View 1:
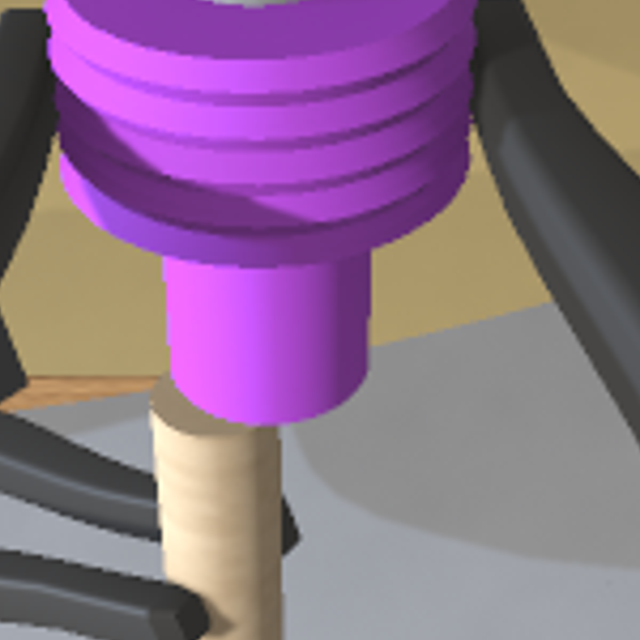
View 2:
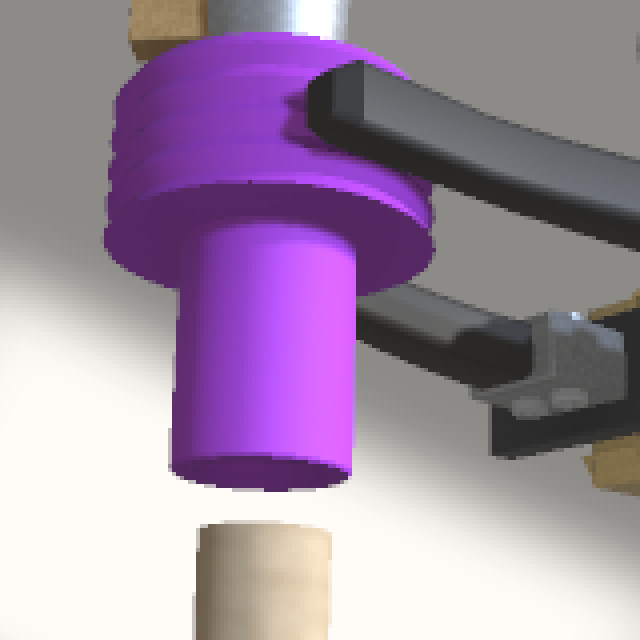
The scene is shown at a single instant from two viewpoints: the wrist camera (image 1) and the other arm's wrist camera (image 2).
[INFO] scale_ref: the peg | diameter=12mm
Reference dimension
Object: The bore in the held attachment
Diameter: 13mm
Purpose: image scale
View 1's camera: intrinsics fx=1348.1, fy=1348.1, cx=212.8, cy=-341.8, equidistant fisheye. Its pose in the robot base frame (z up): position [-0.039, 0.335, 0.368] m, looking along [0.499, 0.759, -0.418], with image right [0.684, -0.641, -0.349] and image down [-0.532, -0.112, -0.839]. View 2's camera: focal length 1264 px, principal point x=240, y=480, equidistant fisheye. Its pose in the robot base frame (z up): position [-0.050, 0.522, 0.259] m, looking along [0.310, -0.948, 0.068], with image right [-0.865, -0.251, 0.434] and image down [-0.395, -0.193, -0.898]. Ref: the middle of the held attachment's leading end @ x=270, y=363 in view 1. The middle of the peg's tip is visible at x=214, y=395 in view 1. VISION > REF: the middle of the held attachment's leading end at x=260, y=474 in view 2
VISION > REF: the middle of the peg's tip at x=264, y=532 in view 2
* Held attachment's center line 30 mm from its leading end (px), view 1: x=263, y=74
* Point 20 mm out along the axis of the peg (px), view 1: x=206, y=225
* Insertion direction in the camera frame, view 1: [0.04, 0.98, 0.18]
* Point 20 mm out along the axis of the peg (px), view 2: x=272, y=320
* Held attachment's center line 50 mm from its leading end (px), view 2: x=276, y=19
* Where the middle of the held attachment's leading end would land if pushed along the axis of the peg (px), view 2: x=257, y=541
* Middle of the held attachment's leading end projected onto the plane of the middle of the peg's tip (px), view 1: x=271, y=414
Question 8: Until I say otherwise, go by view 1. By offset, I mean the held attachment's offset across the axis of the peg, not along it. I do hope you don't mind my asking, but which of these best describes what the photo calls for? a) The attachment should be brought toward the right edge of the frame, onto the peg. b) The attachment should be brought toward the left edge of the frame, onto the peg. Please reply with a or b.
b
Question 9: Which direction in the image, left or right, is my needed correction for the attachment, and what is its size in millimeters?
Left, 5.1 mm
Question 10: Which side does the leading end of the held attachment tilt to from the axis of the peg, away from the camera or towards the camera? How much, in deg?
0°
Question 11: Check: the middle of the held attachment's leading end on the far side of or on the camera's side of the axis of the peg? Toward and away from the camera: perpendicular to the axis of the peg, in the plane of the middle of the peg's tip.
Camera's side
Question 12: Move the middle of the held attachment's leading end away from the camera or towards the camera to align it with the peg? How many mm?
Away, 3.0 mm
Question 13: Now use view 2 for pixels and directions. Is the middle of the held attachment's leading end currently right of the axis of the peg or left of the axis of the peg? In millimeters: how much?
Left, 0.6 mm
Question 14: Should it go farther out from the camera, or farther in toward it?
Farther in toward the camera, 5.9 mm.
